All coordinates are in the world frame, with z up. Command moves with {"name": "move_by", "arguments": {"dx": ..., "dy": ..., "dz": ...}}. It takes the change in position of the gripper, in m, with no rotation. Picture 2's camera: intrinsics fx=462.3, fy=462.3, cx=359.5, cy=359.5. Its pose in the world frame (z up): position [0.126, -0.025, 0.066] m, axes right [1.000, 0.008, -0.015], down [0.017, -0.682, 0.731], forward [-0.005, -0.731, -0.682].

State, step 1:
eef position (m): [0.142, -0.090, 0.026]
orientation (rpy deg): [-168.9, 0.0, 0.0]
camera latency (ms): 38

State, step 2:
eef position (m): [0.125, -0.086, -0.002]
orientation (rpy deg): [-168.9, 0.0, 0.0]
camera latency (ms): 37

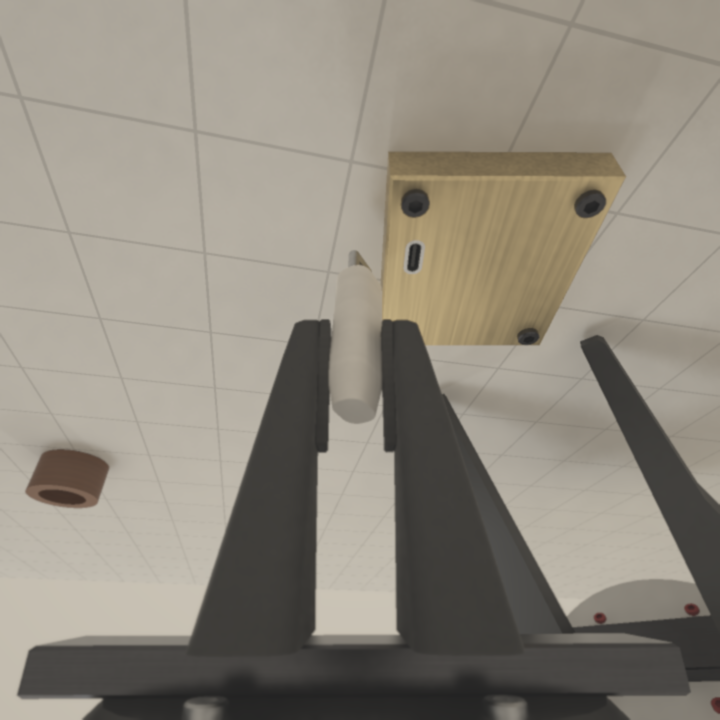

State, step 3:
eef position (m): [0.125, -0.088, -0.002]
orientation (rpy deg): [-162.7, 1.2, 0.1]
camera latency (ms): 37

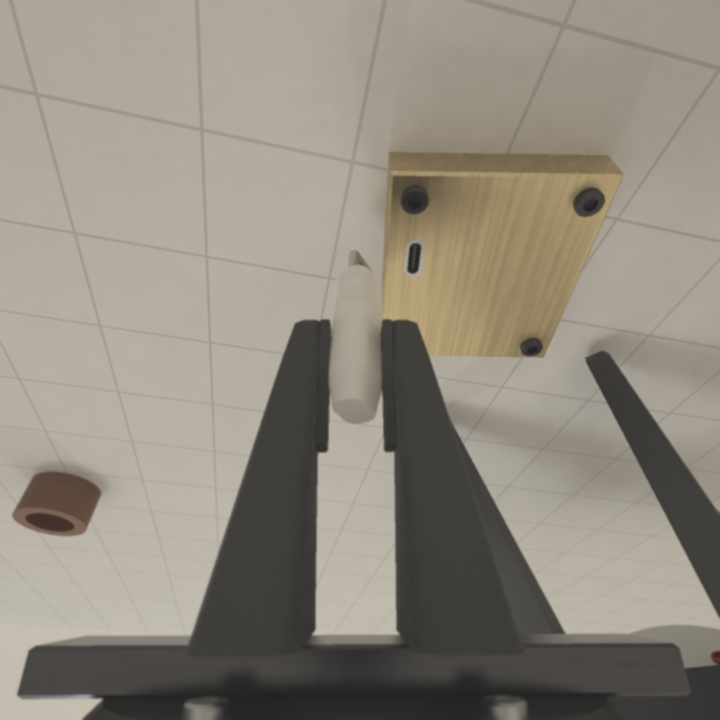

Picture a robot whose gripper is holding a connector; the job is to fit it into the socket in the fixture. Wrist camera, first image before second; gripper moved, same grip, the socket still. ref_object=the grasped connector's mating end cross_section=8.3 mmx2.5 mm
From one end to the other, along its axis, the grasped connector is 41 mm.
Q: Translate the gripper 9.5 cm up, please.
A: {"name": "move_by", "arguments": {"dx": 0.000, "dy": 0.000, "dz": 0.095}}
